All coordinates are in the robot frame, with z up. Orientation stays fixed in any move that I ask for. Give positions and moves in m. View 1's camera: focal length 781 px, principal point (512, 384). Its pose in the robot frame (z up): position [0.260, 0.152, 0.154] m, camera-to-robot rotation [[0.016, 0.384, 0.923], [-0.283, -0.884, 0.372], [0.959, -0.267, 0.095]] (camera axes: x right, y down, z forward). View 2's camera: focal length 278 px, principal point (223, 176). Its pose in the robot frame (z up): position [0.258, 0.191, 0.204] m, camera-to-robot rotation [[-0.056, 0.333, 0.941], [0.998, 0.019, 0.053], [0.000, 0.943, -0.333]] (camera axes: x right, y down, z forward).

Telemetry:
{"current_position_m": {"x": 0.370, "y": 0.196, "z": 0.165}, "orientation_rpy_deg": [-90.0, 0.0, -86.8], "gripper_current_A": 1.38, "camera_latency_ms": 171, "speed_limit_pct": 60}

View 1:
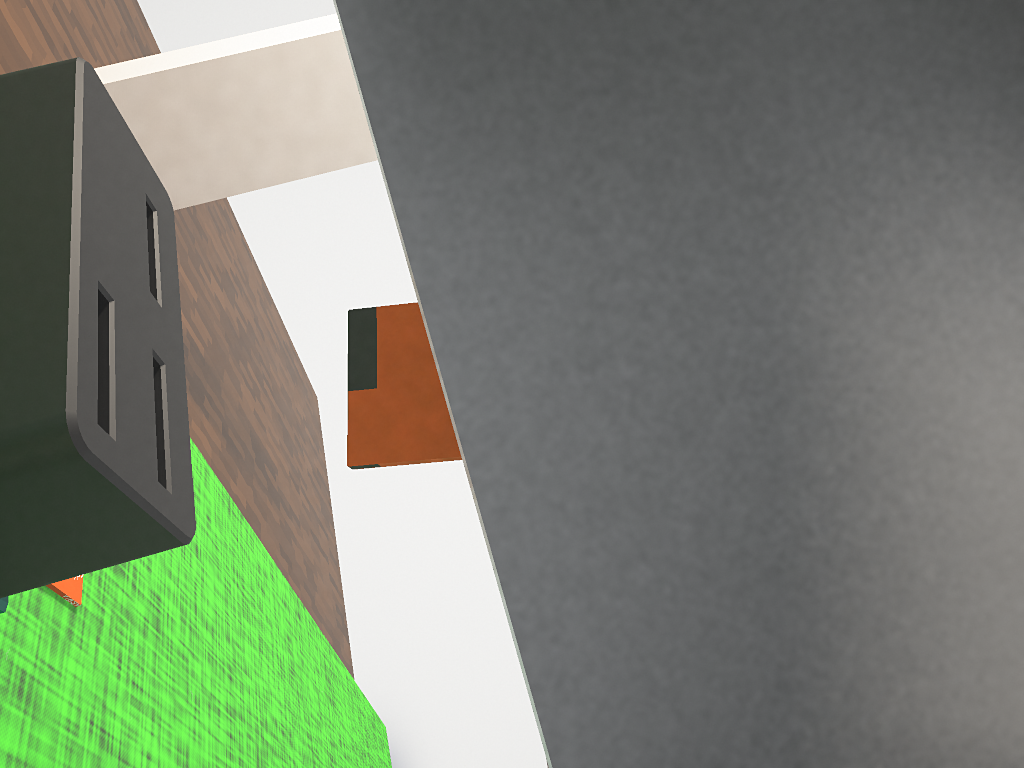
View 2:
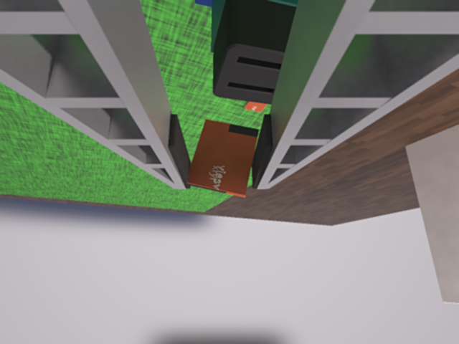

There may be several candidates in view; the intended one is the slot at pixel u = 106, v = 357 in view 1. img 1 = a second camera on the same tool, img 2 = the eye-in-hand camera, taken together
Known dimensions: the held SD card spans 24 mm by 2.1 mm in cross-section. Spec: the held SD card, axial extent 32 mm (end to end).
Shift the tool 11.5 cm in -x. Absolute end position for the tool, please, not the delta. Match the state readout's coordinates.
{"x": 0.255, "y": 0.196, "z": 0.165}
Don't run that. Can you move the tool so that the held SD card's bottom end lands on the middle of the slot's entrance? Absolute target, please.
{"x": 0.370, "y": 0.212, "z": 0.131}
